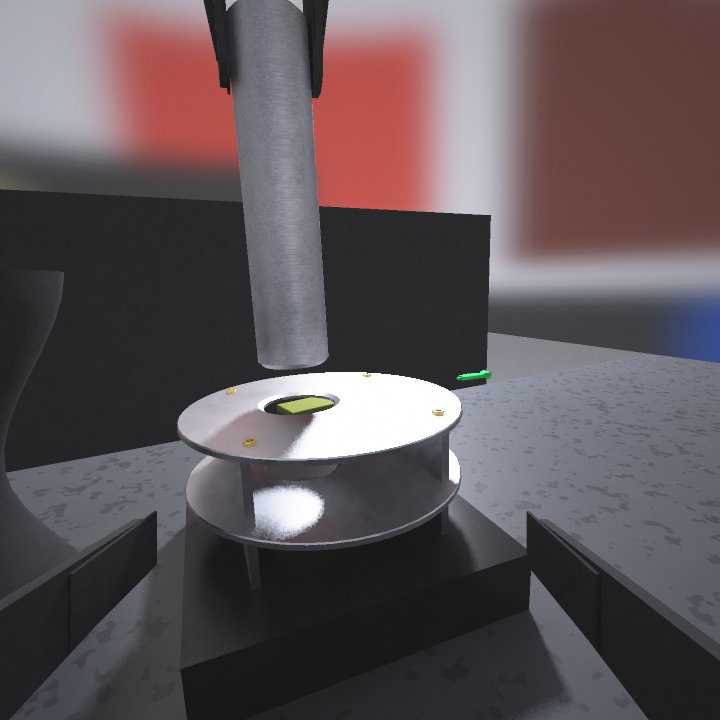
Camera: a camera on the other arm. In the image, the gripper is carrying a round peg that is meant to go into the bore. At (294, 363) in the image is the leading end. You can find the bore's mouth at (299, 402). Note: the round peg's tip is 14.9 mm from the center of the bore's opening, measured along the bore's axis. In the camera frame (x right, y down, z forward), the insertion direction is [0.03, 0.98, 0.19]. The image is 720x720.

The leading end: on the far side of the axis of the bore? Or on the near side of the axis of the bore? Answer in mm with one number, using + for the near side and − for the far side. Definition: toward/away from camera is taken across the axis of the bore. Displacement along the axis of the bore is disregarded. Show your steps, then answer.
Leading end at (294, 363), bore at (299, 402)
Gap along the axis ≈ 14.9 mm
Pushed straight in, it lands at (296, 397)
Its miss has a component of 4.6 px to the far side
Scale that way ≈ 0.66 px/mm
Offset = 4.6 / 0.66 = 7.0 mm
Answer: -7.0
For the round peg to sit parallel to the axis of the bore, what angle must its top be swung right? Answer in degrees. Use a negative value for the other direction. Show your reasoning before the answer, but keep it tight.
Leading end at (294, 363)
50 mm back along its center line: (284, 238)
If it were straight, that would be at (286, 238)
The difference has a component of 2.2 px left
At about 2.57 px/mm, that's 2.2 / 2.57 = 0.9 mm
Its top leans asin(0.9 / 50) = 1° that way, so its leading end points right
Answer: +1
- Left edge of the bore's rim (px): (263, 404)
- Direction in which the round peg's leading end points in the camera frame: [0.05, 0.98, 0.19]
